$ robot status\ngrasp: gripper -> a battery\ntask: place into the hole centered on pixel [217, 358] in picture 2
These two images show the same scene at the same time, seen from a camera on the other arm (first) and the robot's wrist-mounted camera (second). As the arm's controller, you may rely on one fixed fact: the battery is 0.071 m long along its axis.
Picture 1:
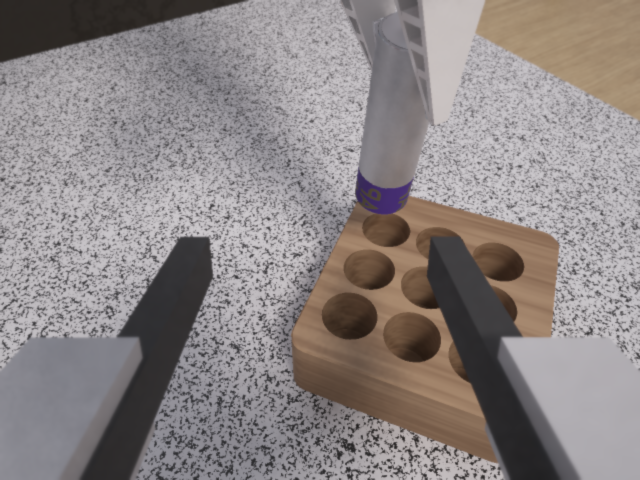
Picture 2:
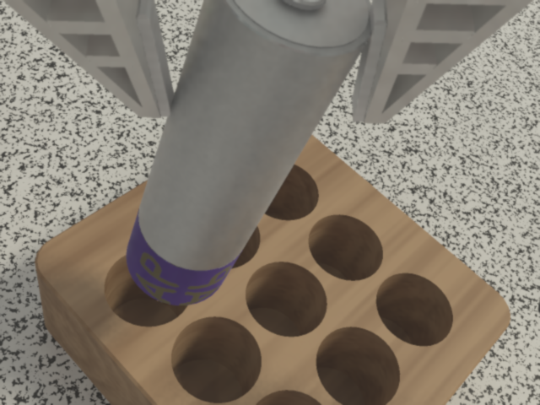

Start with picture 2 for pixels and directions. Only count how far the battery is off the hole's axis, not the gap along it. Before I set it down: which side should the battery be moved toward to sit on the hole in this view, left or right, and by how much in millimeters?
Right, 13.9 millimeters
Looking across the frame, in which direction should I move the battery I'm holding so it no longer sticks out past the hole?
To the right.
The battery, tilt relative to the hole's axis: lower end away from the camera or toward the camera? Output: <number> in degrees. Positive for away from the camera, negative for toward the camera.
0.5
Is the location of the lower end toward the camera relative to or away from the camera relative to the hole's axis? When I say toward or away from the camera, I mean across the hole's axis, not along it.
away
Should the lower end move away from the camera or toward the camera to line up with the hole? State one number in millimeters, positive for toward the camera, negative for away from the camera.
6.5
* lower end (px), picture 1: [381, 194]
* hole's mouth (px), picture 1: [369, 268]
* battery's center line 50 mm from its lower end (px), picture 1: [403, 89]
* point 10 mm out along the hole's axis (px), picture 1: [371, 253]
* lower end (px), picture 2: [177, 259]
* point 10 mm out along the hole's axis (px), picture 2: [223, 340]
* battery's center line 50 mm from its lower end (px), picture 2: [249, 98]
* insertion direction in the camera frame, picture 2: [-0.20, 0.58, 0.79]
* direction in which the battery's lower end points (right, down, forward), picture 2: [-0.32, 0.54, 0.78]
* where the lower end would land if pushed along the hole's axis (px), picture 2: [166, 319]
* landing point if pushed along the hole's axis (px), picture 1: [374, 242]
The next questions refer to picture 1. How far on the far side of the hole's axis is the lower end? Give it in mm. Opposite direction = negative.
15.3
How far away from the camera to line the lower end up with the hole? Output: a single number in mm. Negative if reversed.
-15.3
